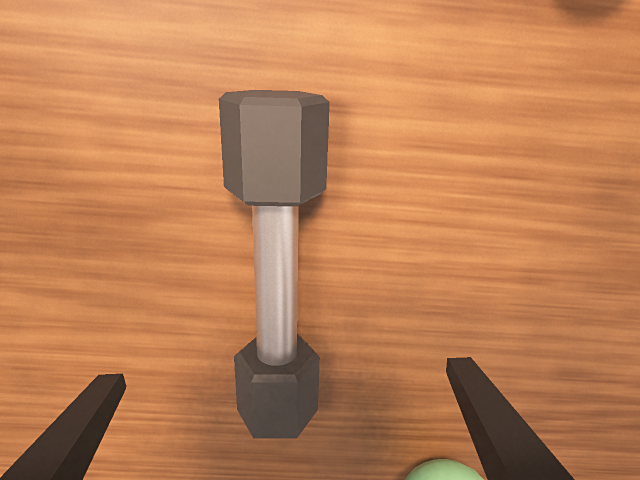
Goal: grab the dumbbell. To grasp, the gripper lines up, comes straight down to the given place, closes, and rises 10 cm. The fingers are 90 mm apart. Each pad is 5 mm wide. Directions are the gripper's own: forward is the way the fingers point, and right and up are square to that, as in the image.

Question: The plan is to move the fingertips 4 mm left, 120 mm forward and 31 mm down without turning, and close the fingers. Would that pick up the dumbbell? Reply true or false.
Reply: true
